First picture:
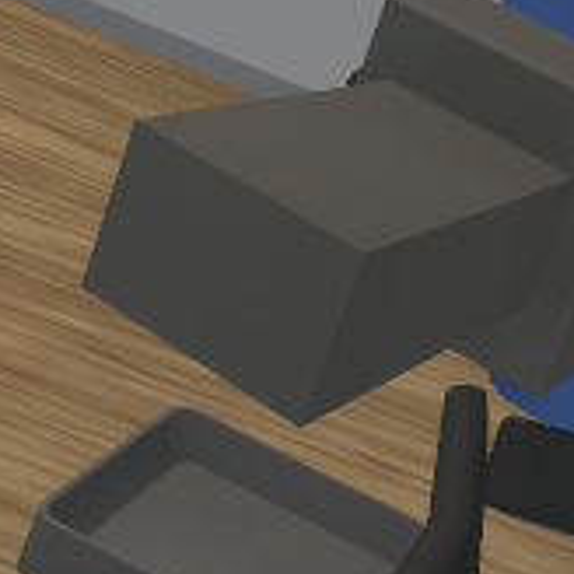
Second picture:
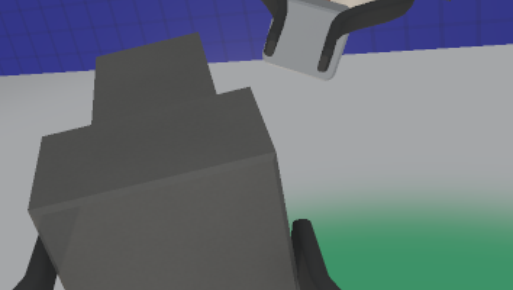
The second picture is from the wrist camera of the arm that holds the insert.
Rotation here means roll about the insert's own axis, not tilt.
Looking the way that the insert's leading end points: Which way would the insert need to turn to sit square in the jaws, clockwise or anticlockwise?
clockwise
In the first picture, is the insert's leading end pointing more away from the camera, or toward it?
toward
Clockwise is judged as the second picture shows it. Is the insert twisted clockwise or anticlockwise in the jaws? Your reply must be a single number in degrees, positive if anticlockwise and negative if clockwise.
13
